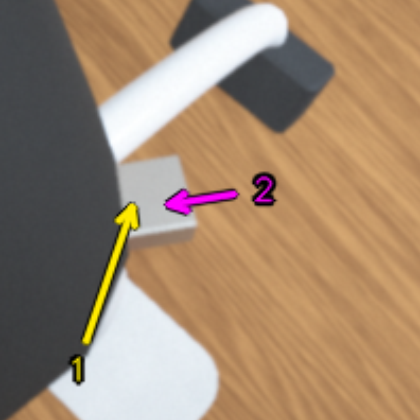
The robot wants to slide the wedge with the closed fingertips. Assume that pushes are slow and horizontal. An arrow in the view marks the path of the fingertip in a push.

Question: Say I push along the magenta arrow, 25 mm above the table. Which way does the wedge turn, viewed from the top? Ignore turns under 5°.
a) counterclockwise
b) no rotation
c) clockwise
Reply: b
